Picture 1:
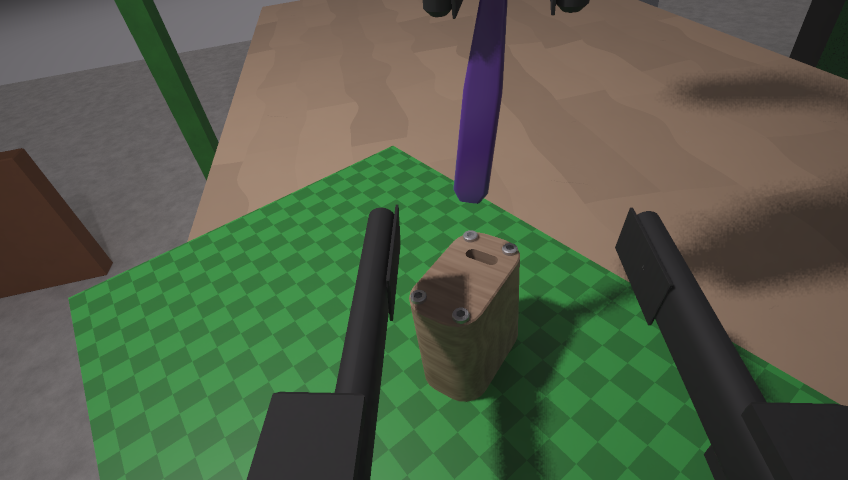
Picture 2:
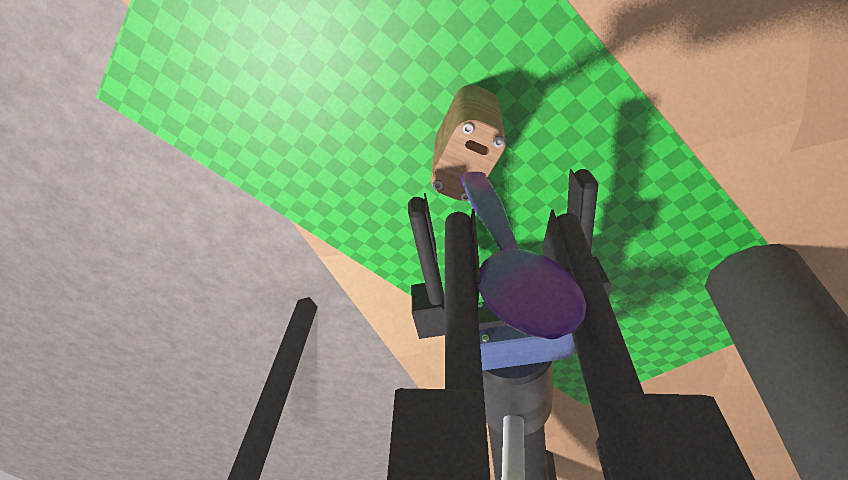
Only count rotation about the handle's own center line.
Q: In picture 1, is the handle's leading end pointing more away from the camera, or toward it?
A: Away
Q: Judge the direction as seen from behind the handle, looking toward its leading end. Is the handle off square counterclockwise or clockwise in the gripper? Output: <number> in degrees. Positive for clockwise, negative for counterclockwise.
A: -2
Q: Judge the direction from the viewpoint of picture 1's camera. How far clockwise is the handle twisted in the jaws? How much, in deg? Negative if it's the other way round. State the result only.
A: -2
